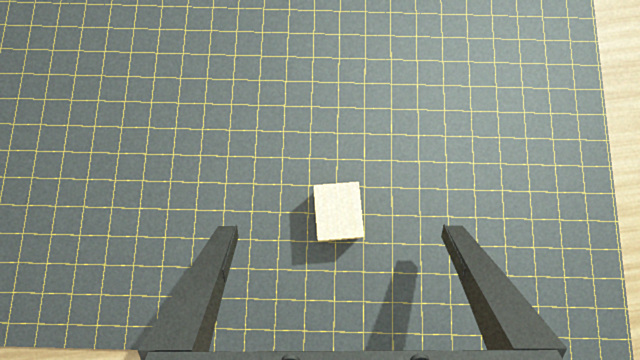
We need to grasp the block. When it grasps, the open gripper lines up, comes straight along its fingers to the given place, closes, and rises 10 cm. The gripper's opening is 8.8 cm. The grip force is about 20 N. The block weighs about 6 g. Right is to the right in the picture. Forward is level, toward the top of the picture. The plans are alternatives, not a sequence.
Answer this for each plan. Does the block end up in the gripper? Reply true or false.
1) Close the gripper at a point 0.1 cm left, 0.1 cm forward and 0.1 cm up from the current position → false
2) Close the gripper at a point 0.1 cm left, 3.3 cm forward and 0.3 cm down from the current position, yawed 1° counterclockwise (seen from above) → false
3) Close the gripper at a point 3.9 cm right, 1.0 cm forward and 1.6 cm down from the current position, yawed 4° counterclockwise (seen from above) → false
